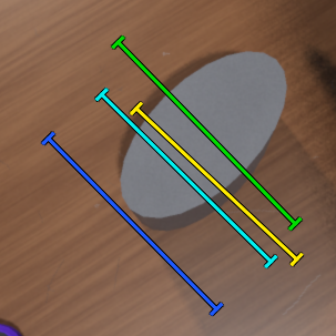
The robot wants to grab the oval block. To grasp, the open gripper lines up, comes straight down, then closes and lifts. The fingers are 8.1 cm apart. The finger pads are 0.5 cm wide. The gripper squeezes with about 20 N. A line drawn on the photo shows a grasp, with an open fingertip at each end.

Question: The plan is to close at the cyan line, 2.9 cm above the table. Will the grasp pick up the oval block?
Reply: Yes
